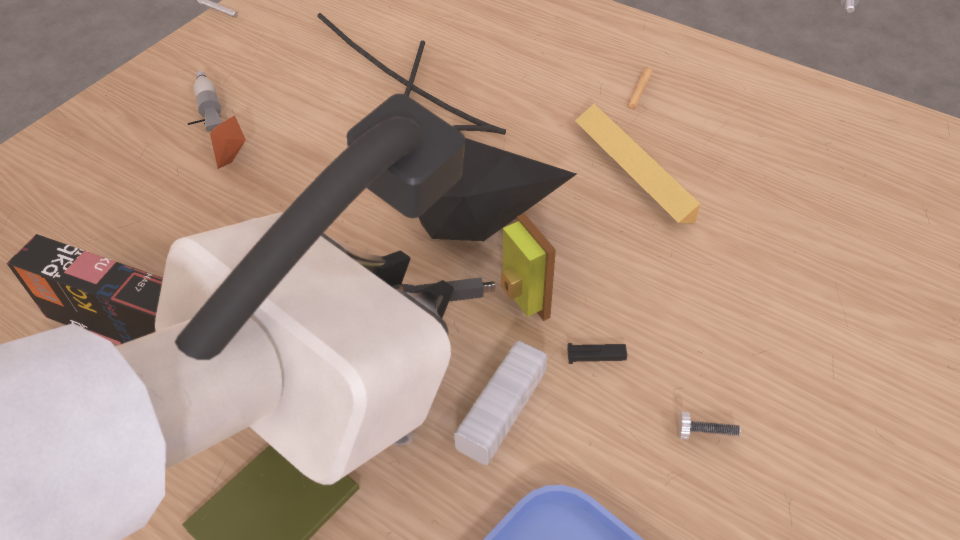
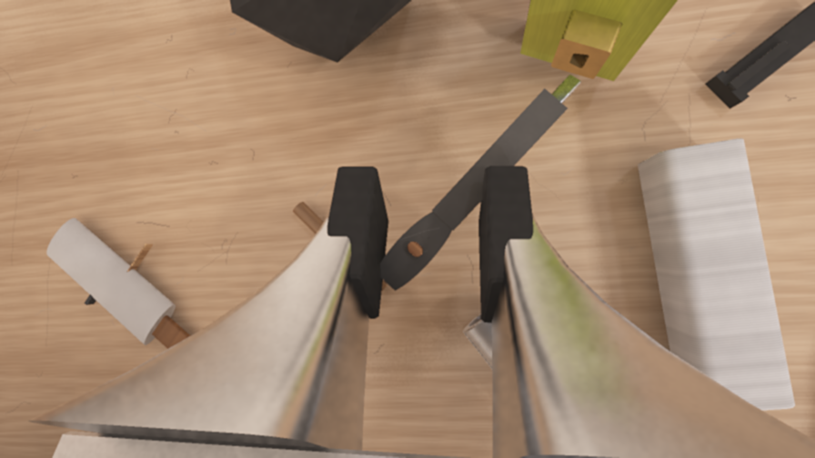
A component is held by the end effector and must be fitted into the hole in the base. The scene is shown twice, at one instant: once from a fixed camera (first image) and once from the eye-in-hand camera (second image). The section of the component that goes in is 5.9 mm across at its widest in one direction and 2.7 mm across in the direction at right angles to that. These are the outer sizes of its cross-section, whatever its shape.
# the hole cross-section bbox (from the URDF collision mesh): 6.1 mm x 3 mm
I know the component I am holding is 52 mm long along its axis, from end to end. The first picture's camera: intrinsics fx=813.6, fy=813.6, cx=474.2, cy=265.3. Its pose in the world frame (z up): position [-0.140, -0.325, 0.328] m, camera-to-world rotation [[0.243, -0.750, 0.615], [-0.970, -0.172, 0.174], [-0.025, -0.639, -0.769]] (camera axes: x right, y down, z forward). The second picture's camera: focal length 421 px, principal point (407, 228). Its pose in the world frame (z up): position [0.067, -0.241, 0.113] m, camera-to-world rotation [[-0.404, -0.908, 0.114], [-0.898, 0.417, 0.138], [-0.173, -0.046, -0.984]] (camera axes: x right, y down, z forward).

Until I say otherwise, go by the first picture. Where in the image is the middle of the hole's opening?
(506, 285)
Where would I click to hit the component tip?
(494, 285)
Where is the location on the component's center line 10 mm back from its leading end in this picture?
(473, 288)
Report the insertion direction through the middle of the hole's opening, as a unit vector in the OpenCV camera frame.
[0.86, -0.40, 0.30]
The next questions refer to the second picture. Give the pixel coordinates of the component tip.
(572, 82)
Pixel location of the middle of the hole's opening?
(578, 60)
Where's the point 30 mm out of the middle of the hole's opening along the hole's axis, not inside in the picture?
(523, 199)
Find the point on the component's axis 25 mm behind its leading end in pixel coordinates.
(482, 179)
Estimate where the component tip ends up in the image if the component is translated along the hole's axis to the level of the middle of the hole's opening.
(584, 50)
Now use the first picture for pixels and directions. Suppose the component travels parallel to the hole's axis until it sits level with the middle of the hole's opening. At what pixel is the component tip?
(506, 280)
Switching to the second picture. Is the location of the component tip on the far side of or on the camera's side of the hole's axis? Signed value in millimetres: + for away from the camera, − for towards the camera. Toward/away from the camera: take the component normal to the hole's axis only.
-4
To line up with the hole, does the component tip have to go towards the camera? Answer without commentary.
no
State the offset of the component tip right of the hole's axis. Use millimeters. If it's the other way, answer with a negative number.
0
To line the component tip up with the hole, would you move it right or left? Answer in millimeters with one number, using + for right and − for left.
0
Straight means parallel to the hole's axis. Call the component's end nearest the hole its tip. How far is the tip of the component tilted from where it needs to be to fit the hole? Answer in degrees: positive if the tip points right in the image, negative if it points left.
+22°
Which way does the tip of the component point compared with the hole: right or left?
Right
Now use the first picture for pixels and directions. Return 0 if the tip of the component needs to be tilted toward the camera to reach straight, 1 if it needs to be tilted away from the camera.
1
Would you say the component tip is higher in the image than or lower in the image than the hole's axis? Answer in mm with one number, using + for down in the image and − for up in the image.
-2
